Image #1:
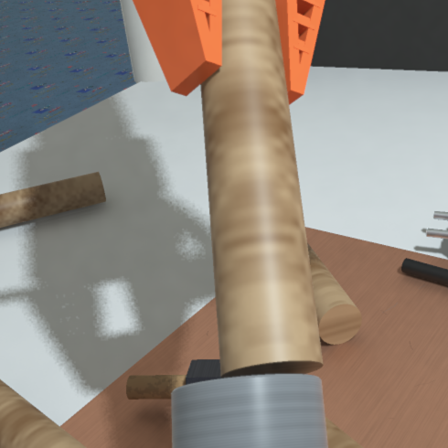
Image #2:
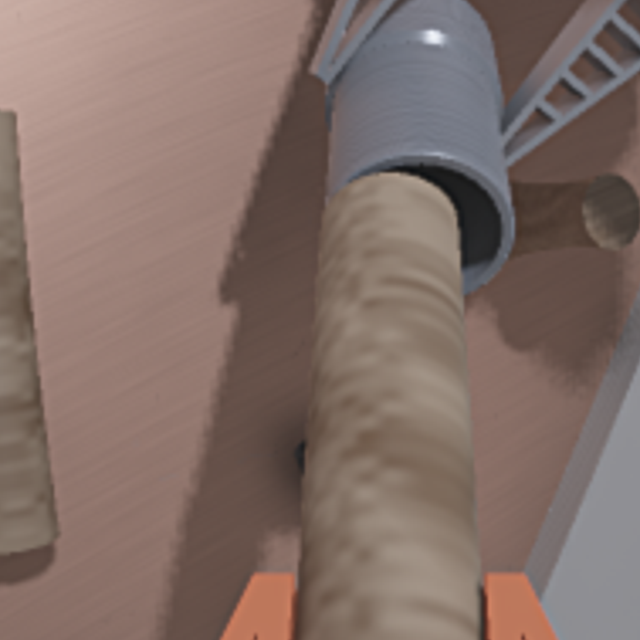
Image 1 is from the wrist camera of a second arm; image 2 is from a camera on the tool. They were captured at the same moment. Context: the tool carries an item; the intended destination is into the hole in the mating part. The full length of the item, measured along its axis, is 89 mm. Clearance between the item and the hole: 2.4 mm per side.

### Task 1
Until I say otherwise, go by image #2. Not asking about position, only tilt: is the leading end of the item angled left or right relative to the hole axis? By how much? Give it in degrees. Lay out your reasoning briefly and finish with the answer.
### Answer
Leading end at [389, 228]
50 mm back along its center line: [389, 503]
If it were straight, that would be at [390, 490]
The difference has a component of 1.8 px left
At about 9.06 px/mm, that's 1.8 / 9.06 = 0.2 mm
Its back end leans asin(0.2 / 50) = 0° that way
So: 0 degrees
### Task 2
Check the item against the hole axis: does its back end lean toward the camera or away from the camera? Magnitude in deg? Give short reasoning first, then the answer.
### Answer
Leading end at [389, 228]
50 mm back along its center line: [389, 503]
If it were straight, that would be at [390, 490]
The difference has a component of 14.2 px away from the camera
At about 5.95 px/mm, that's 14.2 / 5.95 = 2.4 mm
Its back end leans asin(2.4 / 50) = 3° that way, so its leading end points toward the camera
So: 3 degrees away
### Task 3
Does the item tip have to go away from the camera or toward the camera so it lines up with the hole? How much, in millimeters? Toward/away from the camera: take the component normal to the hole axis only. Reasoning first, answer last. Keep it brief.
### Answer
Image #2: leading end at [389, 228], hole at [419, 233]
Image #1: leading end at [272, 371], hole at [247, 385]
Let g be the gap along the axis, d the offset away from image #2's camera, and s the offset to the right in image #2
s ≈ -4.3 mm
In image #2 it looks -1.0 mm out along the axis: 0.57 g + 0.82 d + 0.02 s = -1.0
In image #1 it looks 2.0 mm out along the axis: 0.99 g - 0.09 d + 0.07 s = 2.0
Solving: g = 2.1 mm, d = -2.6 mm
So: 2.6 mm away
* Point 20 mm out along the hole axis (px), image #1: [240, 280]
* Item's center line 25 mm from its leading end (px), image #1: [259, 247]
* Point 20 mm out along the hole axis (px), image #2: [422, 320]
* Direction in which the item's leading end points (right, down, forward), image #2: [0.00, -0.83, 0.55]
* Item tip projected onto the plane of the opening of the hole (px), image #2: [389, 220]
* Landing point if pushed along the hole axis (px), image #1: [273, 383]
